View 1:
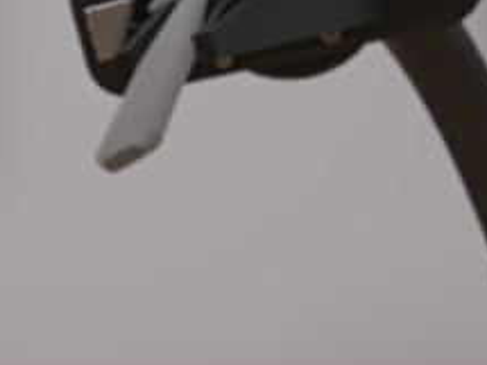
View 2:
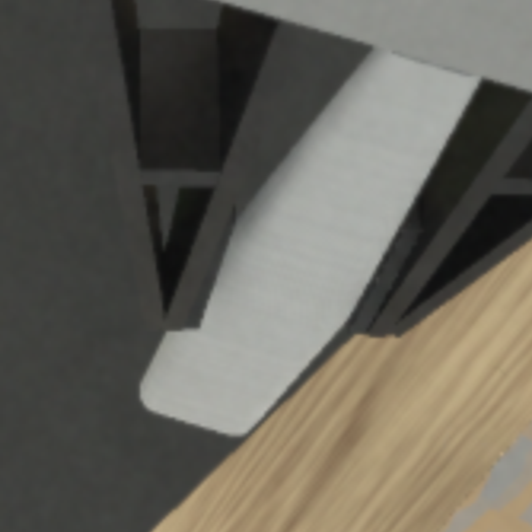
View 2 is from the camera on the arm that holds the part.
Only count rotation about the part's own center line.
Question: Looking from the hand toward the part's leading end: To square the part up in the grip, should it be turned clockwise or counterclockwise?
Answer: Counterclockwise
